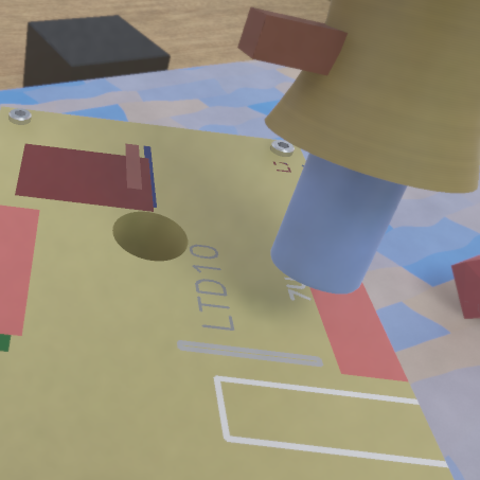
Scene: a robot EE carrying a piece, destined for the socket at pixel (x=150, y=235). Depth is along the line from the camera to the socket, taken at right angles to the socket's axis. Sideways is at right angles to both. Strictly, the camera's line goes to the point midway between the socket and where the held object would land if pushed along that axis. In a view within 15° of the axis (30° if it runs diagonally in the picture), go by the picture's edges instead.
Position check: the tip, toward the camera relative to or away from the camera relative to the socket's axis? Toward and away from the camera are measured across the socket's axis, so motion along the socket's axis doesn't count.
toward

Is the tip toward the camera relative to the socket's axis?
yes

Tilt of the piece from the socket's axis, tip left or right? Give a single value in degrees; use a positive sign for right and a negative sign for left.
0

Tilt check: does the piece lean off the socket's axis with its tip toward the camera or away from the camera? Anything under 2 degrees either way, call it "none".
toward

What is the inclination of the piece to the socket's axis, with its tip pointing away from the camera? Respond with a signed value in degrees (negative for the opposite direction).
-14

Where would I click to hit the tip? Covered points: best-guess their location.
[313, 270]

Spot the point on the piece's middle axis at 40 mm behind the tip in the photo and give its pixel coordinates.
[413, 38]

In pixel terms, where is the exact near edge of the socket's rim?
[138, 257]

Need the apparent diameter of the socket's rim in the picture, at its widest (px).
77 px

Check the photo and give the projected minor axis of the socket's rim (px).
47 px

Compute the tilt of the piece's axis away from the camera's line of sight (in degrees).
67 degrees

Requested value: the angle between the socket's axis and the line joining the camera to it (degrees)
51 degrees

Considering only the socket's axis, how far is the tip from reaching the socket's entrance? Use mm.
11 mm

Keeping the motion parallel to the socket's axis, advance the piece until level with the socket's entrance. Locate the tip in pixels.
[292, 313]

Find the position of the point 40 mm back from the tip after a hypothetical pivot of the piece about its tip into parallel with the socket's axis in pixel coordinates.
[416, 52]
